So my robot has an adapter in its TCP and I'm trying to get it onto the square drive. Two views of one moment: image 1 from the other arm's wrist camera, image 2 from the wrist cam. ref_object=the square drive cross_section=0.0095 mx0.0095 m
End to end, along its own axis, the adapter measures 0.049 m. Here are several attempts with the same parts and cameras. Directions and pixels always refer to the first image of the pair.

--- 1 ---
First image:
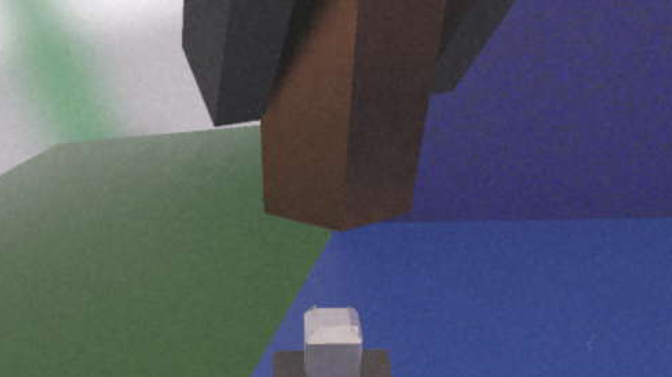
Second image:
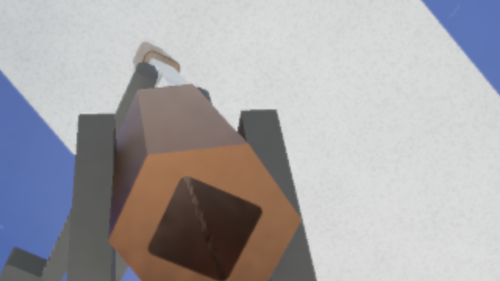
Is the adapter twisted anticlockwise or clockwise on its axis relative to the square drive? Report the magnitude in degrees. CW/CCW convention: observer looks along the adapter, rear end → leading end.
anticlockwise, 1 degree

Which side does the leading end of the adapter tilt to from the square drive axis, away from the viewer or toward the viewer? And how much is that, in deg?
away, 1 degree

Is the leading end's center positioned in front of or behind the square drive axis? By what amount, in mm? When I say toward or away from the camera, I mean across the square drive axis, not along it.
in front, 3.6 mm
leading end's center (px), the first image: (333, 198)
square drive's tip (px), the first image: (332, 317)
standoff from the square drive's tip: 21.2 mm

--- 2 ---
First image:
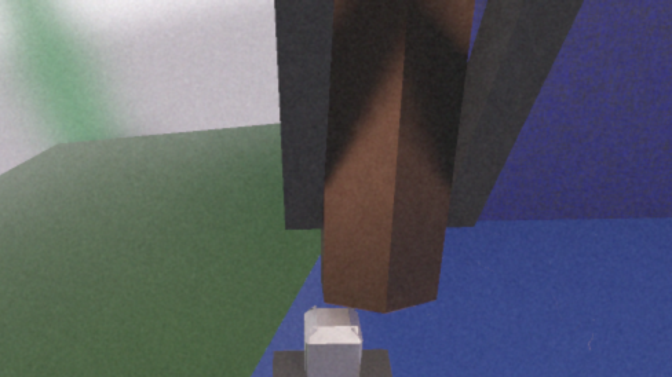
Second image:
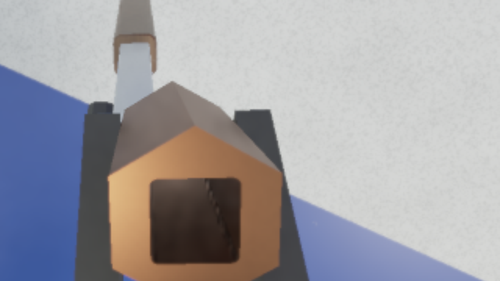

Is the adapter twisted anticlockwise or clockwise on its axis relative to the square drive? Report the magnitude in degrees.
0 degrees

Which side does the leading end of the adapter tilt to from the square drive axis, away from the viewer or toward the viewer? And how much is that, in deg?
toward, 11 degrees

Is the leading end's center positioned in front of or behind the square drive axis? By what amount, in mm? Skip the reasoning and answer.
behind, 5.4 mm
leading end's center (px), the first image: (375, 291)
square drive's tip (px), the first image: (332, 317)
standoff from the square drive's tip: 2.2 mm

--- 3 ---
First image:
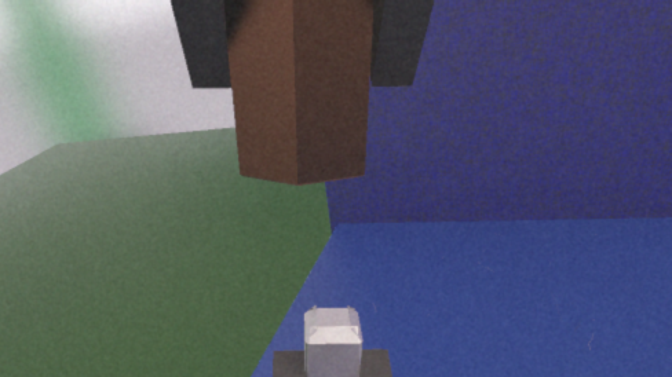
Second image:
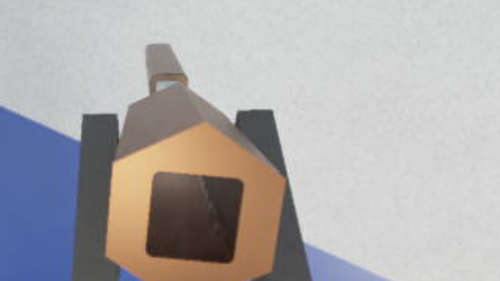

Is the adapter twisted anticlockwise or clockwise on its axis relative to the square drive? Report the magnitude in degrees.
clockwise, 7 degrees

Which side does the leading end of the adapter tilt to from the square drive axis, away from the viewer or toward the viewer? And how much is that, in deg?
toward, 5 degrees

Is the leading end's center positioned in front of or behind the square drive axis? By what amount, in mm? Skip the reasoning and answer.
behind, 10.1 mm
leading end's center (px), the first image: (305, 167)
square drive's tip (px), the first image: (332, 317)
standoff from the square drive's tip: 20.8 mm

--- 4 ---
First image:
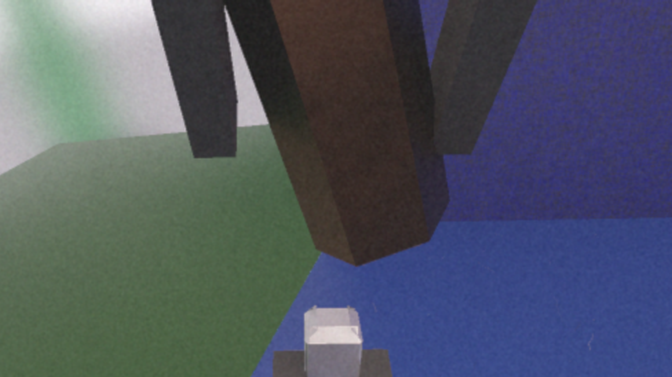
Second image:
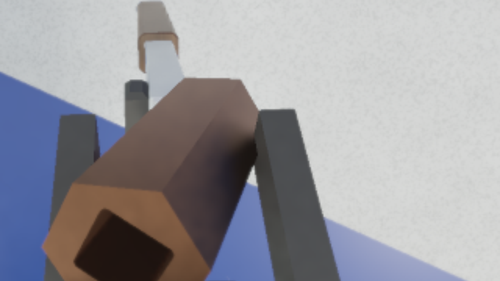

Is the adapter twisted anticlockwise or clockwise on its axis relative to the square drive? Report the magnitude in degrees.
clockwise, 28 degrees

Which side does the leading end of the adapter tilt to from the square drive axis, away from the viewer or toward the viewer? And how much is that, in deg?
away, 4 degrees

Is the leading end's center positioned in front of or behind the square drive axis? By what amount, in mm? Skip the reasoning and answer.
behind, 4.3 mm
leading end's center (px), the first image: (381, 227)
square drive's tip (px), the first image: (332, 317)
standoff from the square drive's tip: 14.0 mm

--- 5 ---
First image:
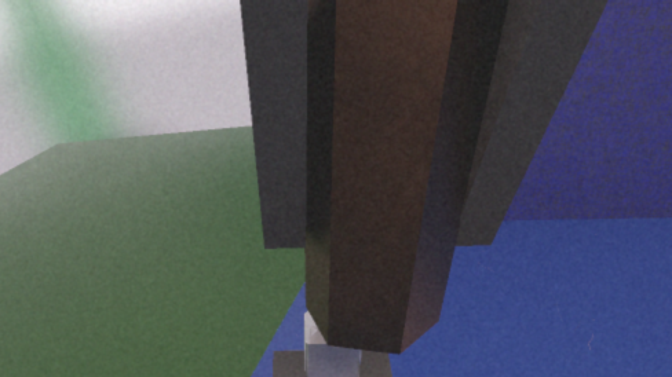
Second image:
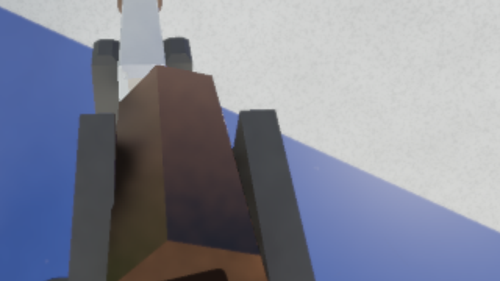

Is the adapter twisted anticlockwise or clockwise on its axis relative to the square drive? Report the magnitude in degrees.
anticlockwise, 17 degrees

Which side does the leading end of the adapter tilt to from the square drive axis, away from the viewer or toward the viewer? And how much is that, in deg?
away, 2 degrees

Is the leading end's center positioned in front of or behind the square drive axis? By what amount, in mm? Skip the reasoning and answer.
in front, 2.7 mm
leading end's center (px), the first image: (370, 315)
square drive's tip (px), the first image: (332, 317)
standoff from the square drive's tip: 2.5 mm
